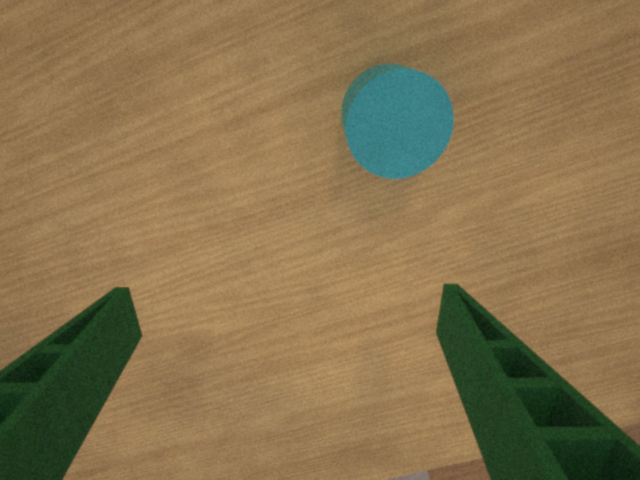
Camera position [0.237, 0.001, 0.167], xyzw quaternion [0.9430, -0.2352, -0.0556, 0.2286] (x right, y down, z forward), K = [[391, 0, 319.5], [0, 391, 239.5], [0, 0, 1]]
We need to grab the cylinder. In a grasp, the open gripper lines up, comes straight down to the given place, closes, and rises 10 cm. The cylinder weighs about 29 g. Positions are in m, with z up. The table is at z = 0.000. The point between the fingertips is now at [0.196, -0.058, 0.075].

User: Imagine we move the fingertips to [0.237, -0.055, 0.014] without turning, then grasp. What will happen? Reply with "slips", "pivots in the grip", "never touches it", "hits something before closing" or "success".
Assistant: slips
